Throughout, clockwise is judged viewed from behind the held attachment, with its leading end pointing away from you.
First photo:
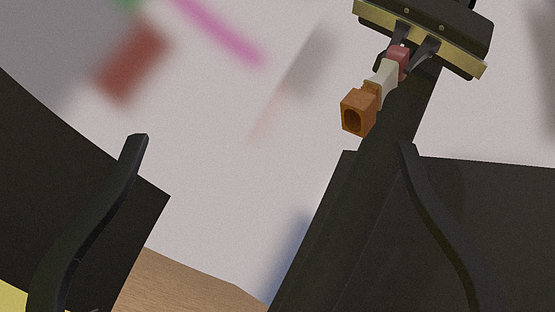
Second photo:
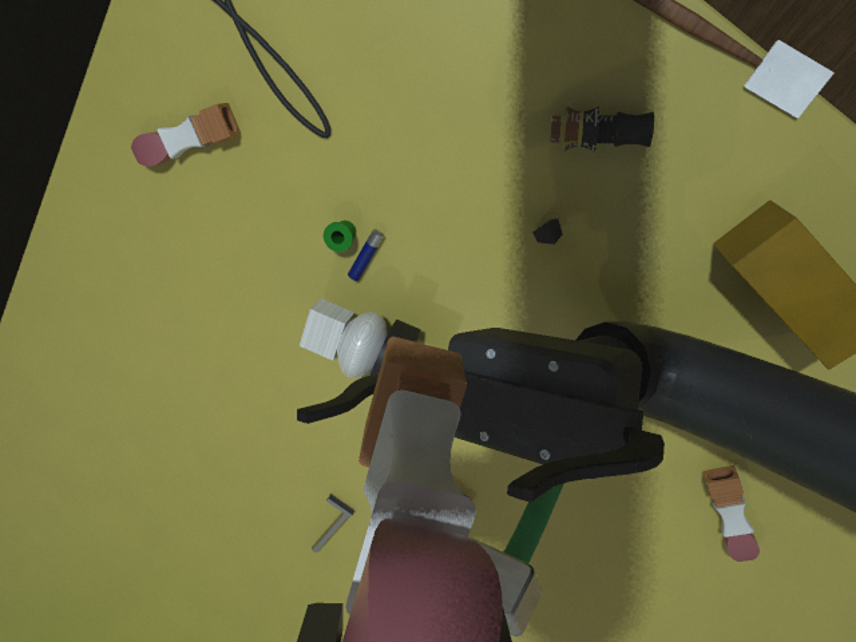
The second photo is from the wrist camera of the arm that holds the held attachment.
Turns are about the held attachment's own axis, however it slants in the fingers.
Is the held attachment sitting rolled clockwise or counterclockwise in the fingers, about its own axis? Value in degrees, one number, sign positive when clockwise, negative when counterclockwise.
14

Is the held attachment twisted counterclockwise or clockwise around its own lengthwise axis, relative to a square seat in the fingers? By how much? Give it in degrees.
14° clockwise

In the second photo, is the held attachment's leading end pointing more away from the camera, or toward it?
away
